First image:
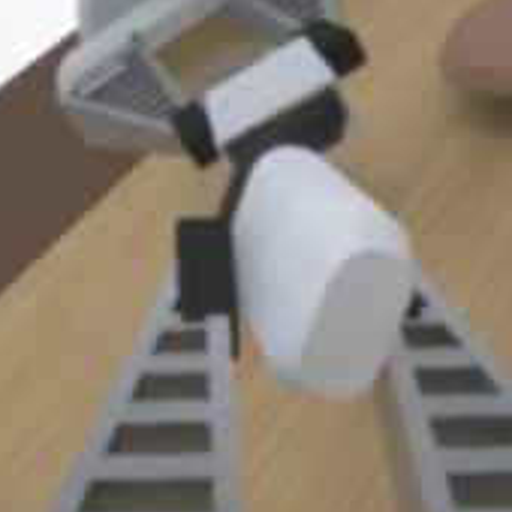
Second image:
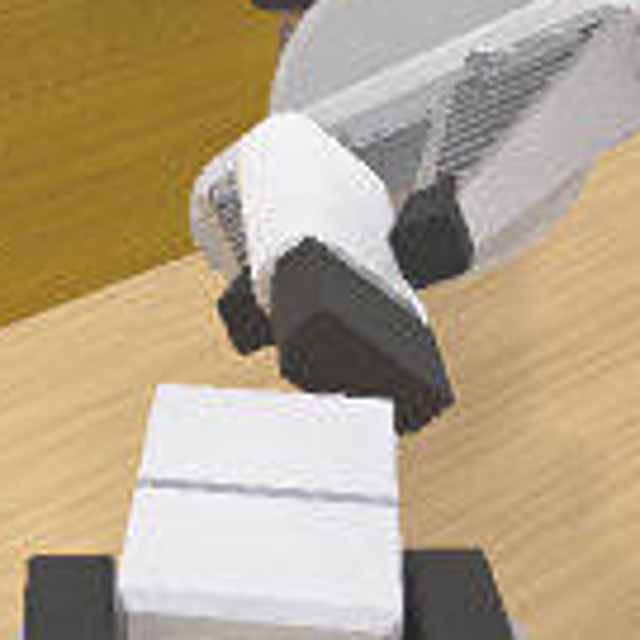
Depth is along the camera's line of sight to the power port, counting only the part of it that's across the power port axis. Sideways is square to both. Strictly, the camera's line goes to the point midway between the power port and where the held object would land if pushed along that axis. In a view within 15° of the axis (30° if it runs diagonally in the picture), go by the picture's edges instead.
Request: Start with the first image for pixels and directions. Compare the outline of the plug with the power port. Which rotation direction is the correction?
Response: Clockwise

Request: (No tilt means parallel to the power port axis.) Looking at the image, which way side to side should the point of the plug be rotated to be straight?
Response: Right

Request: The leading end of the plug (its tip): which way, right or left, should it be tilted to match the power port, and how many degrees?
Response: Right, 8°

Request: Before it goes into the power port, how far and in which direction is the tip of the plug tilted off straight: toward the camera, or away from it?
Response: 5° away from the camera

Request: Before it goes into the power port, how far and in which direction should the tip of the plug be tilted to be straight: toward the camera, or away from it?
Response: 5° toward the camera

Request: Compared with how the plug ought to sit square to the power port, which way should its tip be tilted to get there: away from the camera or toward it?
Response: Toward it

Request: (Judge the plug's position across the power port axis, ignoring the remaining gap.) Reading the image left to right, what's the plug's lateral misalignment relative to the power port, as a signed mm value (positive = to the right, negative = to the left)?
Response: -10.3 mm

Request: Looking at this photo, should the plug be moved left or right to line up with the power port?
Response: It should be moved right.

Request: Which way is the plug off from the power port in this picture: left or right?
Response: left

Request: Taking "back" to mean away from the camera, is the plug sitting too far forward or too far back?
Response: too far back
